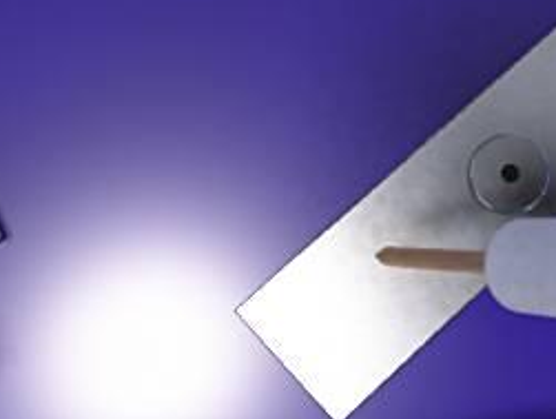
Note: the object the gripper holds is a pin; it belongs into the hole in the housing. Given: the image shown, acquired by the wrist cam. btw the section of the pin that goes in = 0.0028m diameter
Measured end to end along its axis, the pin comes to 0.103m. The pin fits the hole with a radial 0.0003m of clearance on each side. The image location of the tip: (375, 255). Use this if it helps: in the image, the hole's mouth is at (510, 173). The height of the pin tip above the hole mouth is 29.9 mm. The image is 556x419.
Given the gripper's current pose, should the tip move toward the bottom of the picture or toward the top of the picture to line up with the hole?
up

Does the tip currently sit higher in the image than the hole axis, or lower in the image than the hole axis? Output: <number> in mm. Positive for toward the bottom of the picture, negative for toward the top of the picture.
14

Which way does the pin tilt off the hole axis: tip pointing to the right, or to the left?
left

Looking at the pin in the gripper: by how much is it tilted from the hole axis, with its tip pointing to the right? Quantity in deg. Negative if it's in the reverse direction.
-22.2

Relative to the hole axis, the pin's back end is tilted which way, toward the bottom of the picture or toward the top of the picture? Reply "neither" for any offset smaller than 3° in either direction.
neither

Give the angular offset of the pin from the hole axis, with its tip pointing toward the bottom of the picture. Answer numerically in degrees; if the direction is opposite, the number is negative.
-1.0

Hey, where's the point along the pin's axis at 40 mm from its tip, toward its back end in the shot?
(522, 264)

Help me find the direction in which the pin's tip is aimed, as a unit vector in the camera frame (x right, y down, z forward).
[-0.53, 0.09, 0.84]

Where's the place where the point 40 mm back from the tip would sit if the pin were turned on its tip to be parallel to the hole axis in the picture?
(387, 259)

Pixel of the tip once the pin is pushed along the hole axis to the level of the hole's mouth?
(370, 254)
